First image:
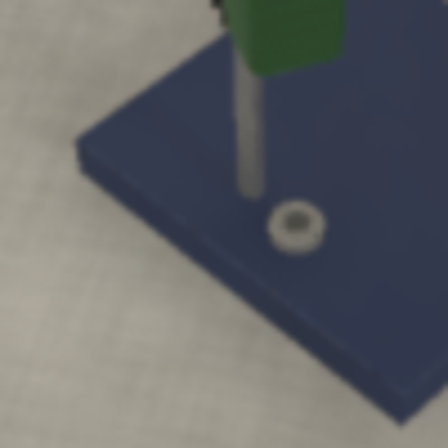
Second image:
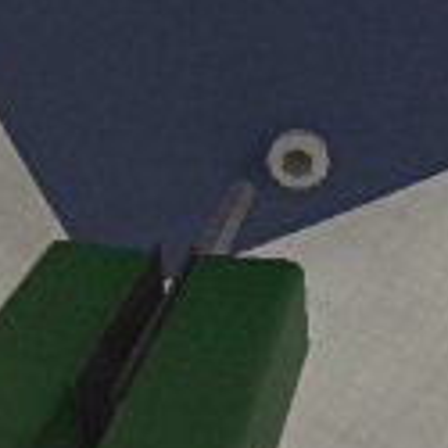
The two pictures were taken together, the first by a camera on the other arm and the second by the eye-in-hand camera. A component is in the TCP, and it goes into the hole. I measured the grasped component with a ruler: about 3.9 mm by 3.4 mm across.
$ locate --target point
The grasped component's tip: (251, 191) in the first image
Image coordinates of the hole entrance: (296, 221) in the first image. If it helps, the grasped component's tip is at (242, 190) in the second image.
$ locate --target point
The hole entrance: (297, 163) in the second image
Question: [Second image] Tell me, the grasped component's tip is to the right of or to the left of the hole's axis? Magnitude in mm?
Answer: 5.8 mm left
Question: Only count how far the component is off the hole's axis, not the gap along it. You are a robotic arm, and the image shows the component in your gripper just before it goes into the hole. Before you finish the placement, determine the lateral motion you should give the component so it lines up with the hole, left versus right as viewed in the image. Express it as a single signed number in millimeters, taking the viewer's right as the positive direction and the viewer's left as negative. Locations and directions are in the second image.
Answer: +5.8 mm
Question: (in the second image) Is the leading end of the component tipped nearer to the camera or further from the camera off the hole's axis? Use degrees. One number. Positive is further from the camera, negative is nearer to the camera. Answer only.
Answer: 0
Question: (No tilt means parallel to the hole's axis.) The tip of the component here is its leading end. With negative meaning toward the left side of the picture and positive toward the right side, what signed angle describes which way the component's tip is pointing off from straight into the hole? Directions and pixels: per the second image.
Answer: +3°
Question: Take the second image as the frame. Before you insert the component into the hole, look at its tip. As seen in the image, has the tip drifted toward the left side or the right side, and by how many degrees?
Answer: The right side, 3 degrees
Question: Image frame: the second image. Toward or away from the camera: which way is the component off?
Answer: Away from the camera
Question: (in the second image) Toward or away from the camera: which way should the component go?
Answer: Toward the camera
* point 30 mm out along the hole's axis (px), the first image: (296, 74)
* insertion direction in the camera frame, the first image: [-0.01, 0.53, 0.85]
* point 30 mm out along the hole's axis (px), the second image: (266, 268)
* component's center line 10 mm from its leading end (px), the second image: (227, 220)
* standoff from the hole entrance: 0.2 mm
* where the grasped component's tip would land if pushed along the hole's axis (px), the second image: (243, 189)
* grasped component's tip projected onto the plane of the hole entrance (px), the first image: (251, 192)
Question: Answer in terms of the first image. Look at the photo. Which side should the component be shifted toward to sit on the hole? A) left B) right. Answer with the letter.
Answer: B
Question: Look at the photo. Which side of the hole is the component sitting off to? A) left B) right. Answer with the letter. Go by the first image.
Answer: A
